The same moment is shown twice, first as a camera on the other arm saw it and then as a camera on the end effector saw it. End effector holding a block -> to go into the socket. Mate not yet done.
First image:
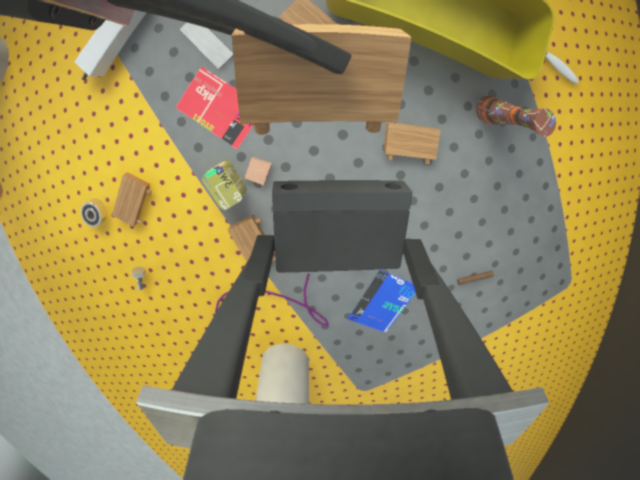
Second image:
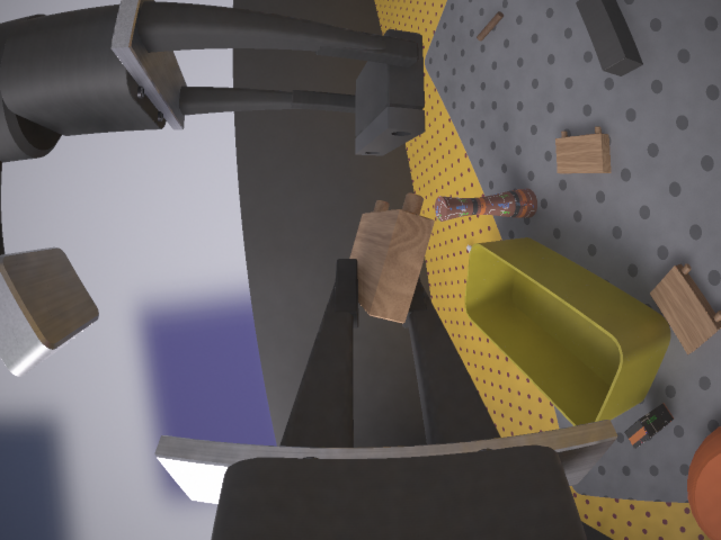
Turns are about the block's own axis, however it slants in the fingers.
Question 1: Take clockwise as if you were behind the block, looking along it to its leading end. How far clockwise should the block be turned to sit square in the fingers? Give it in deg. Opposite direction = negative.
-10
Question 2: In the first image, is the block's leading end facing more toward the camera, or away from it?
away
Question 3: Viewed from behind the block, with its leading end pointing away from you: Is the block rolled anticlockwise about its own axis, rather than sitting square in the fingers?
no
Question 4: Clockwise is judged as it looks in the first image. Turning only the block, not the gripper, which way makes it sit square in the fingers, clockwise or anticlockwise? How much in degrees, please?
anticlockwise, 10°
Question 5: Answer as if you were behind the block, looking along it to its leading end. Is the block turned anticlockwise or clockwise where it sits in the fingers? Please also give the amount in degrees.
clockwise, 10°
